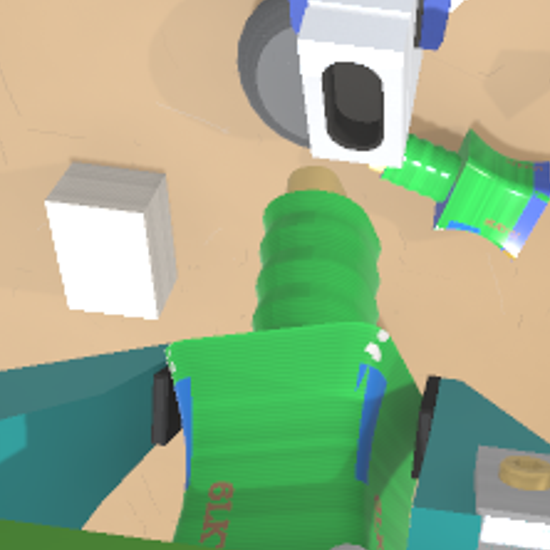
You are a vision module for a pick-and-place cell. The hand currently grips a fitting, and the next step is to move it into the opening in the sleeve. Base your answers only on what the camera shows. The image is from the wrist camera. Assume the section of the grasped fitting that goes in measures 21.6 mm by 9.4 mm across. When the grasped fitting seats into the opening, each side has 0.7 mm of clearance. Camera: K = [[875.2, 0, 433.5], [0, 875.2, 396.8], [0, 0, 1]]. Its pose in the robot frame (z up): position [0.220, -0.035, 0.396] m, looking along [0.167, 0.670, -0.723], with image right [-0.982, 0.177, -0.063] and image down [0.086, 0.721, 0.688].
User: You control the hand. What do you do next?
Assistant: Tilt the fitting's tail end 7° left, pivoting on its tip. Twist it 15° clockwise, as seen from its tail end. Shift the fitting 1.3 mm right and 2.1 mm to the far side. Then slide it straight in.

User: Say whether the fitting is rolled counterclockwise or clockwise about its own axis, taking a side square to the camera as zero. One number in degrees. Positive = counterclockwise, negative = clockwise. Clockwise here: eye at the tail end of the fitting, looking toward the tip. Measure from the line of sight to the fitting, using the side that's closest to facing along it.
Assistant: 21

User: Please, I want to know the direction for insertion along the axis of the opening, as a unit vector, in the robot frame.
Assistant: [-0.13, -0.33, -0.94]

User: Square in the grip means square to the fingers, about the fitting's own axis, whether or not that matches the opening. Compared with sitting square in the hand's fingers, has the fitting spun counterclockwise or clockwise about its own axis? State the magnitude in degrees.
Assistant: 15° counterclockwise

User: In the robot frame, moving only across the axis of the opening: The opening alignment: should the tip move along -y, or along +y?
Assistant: +y

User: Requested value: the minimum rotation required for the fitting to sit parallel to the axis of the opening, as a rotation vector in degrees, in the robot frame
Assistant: [2, 6, -3]

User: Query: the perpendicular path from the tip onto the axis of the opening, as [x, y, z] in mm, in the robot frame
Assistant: [-0.3, 2.4, -0.8]

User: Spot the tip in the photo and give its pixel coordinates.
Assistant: (325, 202)

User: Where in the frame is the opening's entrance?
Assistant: (353, 109)

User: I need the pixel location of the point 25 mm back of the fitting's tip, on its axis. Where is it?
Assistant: (318, 317)

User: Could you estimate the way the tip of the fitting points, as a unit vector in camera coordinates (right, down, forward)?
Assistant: [0.00, -0.90, 0.43]

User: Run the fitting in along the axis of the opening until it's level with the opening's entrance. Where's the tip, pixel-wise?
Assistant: (348, 99)

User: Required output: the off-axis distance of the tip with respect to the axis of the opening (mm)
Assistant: 2.5
